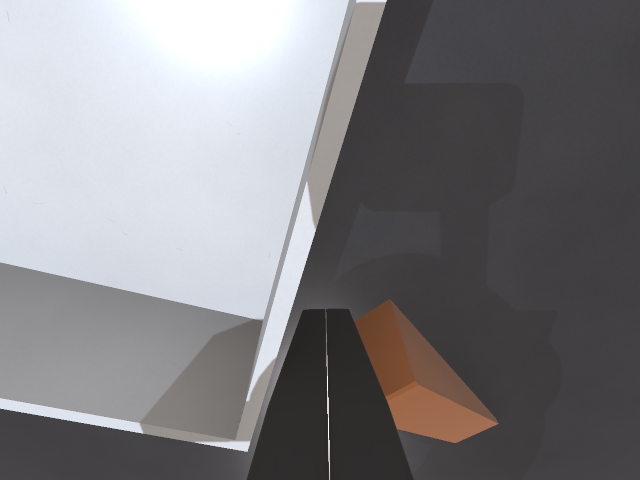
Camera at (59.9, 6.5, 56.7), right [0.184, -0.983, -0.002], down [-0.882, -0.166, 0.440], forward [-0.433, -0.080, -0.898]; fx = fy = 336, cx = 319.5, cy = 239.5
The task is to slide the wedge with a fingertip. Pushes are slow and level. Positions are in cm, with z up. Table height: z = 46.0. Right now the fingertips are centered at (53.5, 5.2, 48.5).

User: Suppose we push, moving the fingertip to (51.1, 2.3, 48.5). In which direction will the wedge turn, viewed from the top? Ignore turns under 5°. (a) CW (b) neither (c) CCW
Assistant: b

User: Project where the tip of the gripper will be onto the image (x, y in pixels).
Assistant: (394, 383)

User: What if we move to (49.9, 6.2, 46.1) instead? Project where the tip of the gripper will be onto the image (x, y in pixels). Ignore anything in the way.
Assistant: (282, 341)
